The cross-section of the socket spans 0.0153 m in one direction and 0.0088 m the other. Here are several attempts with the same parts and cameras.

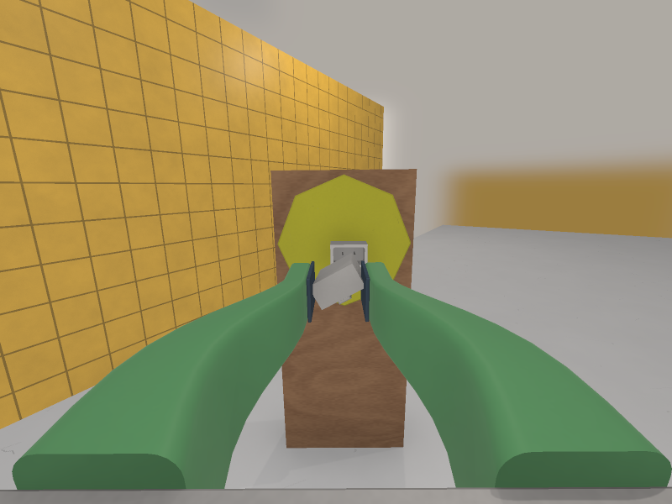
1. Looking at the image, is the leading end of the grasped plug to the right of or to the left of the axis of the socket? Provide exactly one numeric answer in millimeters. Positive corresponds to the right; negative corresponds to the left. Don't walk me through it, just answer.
-4

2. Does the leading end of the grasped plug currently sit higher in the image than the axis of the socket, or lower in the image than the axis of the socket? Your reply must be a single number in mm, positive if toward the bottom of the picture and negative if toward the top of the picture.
-1

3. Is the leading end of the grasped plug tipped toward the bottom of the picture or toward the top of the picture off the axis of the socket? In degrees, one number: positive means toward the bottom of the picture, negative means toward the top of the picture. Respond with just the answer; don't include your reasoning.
1

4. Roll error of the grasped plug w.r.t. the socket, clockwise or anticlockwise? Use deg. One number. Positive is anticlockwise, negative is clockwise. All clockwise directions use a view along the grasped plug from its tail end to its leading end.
29
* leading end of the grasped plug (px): [340, 270]
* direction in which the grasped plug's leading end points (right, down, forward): [0.08, -0.19, 0.98]

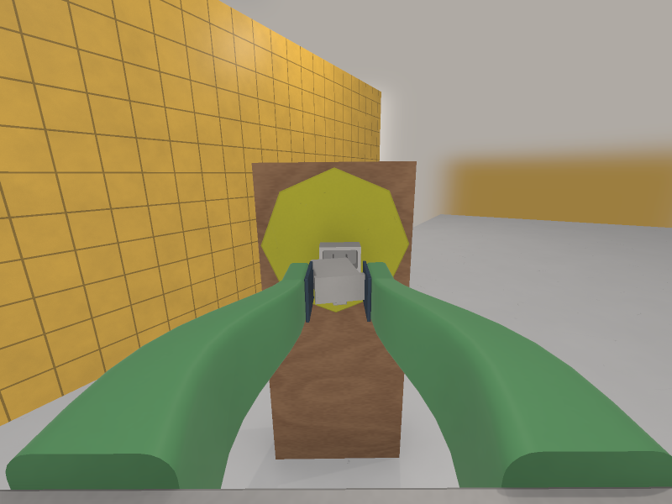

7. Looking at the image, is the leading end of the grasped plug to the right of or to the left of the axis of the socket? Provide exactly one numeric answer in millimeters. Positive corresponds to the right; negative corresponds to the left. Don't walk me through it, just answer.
-5

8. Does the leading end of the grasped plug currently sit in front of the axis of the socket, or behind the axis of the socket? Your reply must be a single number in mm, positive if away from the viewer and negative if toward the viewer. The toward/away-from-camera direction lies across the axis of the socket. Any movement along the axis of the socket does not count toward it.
0

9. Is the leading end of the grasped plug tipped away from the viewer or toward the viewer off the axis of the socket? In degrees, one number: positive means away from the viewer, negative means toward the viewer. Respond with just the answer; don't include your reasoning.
-1

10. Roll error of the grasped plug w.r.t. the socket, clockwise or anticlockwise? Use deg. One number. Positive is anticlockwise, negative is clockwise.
0
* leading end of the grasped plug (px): [329, 268]
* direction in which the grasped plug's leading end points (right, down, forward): [-0.19, -0.26, 0.95]

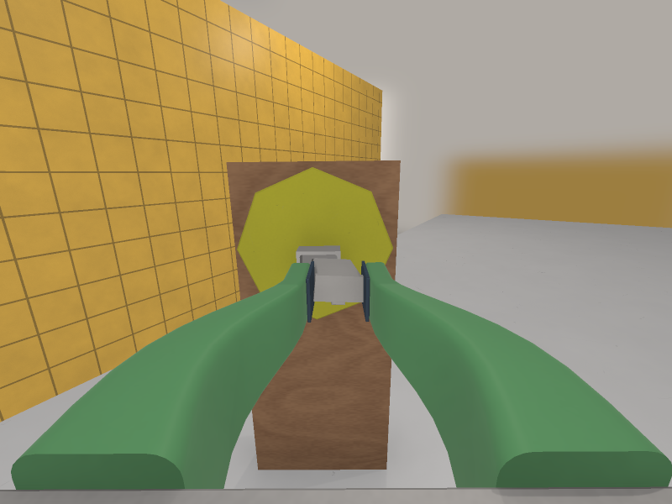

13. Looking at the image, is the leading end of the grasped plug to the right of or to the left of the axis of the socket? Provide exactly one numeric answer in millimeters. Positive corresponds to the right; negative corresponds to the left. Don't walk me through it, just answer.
5

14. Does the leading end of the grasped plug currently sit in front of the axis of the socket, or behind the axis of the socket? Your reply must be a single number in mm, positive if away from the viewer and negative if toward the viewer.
-1

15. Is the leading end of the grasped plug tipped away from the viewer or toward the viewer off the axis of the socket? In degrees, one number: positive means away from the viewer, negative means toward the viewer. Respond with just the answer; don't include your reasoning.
1

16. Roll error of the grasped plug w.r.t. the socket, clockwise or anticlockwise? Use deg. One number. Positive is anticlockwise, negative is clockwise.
-6
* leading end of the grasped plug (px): [331, 268]
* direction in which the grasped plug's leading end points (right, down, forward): [-0.14, -0.26, 0.96]

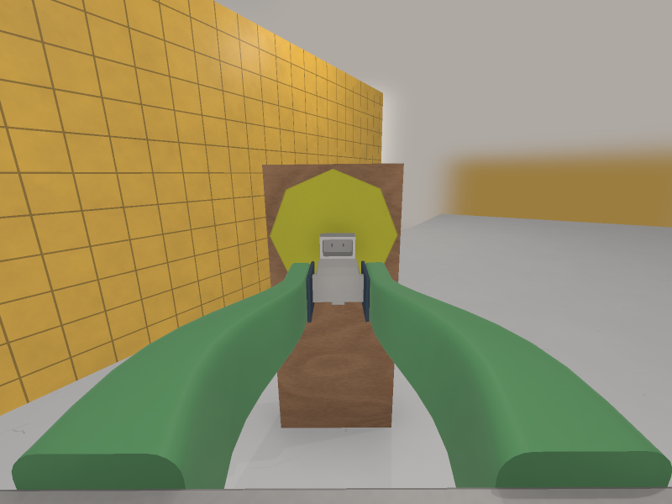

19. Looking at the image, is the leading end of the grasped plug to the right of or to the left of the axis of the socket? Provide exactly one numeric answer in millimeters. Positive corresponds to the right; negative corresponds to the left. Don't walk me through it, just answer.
0

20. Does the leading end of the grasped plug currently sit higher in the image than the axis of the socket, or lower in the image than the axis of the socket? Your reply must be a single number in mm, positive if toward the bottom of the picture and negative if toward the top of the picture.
0

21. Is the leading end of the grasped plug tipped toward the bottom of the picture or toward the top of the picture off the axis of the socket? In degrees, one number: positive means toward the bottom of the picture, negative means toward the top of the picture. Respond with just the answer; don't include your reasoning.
0

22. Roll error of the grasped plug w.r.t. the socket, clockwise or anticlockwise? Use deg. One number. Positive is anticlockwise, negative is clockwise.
0
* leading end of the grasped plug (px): [337, 268]
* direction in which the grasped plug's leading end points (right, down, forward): [0.00, -0.26, 0.97]

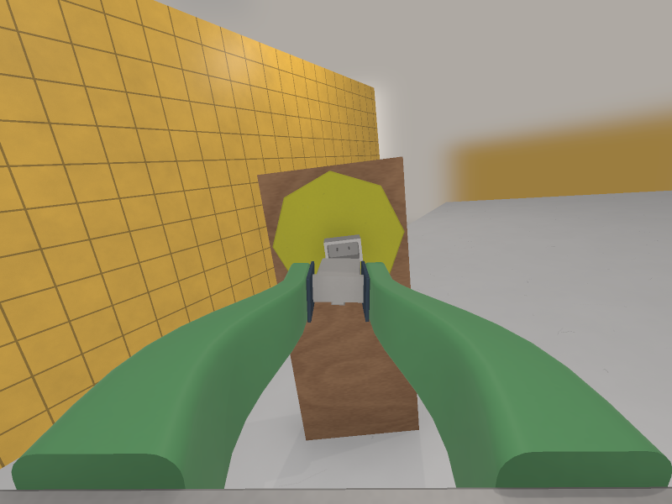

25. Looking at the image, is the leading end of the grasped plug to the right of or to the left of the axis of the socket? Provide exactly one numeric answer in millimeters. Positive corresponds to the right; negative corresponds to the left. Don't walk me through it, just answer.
-2

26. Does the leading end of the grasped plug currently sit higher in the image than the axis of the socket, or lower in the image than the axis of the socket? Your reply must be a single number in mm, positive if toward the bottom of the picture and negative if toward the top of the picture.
-1

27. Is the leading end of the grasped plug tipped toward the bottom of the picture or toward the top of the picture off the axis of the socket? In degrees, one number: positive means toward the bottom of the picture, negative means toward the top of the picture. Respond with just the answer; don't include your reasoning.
-1

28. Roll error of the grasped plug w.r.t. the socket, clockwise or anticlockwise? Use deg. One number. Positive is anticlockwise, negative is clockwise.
-6
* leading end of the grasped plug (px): [340, 268]
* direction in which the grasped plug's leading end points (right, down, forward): [0.06, -0.27, 0.96]

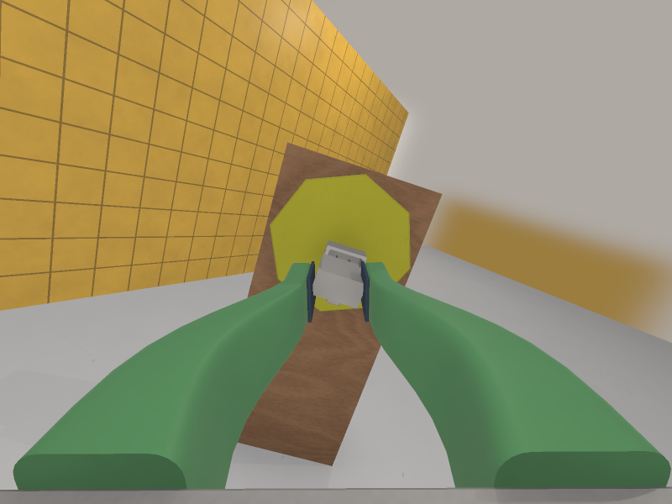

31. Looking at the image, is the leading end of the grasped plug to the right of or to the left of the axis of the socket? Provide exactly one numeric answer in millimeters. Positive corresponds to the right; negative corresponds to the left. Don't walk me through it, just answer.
-2

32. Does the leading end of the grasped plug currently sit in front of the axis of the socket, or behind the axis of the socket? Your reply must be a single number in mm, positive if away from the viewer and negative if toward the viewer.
-2

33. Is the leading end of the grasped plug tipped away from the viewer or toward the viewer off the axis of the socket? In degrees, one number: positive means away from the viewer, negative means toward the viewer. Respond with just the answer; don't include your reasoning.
0

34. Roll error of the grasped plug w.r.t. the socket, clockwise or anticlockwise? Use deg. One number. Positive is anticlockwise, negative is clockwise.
-1
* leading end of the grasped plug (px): [337, 268]
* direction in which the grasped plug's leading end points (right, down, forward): [0.00, -0.26, 0.97]
